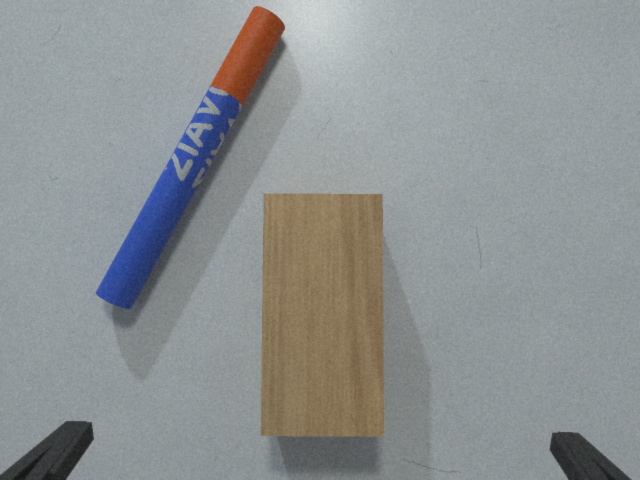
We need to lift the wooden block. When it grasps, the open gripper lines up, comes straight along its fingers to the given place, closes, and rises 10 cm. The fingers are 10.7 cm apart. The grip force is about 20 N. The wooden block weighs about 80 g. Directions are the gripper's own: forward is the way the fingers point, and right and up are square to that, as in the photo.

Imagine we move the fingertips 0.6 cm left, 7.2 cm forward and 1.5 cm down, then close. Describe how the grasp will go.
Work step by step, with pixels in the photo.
Open fingertips: (166, 343) and (446, 349)
Their height above the table: 2.8 cm
Way in: clear.
The fingers overlap it by 0.6 cm from their tips.
Width at the pads: 4.5 cm
Once gripped, the pads press on it head-on.
Weight: about 80 g
Center of mass: (322, 309)
The pads can hold that.
Answer: It's held firmly, and lifts cleanly.

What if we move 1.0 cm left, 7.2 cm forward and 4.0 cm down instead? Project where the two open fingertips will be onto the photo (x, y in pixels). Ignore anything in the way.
(161, 398) and (430, 404)

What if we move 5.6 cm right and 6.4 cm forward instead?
(330, 318) and (628, 324)

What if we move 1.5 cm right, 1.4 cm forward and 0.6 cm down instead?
(174, 417) and (578, 426)

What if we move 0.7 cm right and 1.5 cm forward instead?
(146, 394) and (552, 403)
